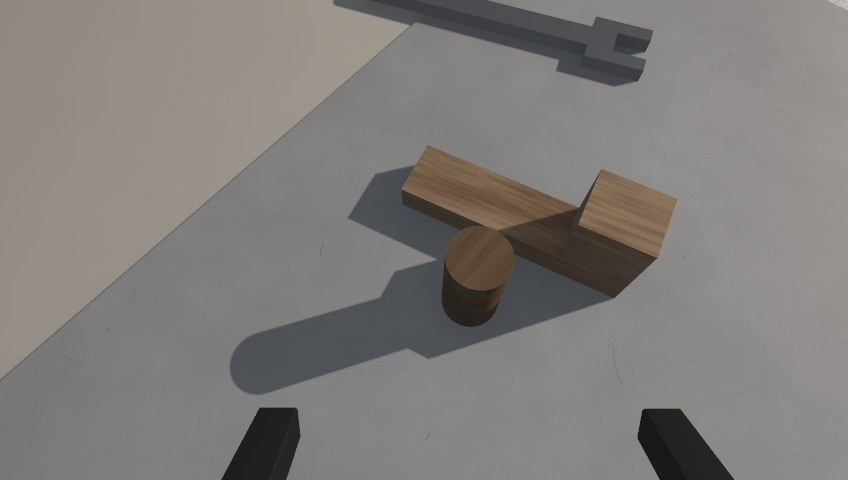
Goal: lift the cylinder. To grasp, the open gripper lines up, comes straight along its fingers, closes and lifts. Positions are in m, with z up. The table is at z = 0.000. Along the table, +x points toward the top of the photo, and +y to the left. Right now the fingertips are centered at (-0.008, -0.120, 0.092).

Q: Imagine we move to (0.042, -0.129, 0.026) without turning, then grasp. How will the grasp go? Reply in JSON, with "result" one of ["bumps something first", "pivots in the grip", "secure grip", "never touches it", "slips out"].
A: {"result": "slips out"}
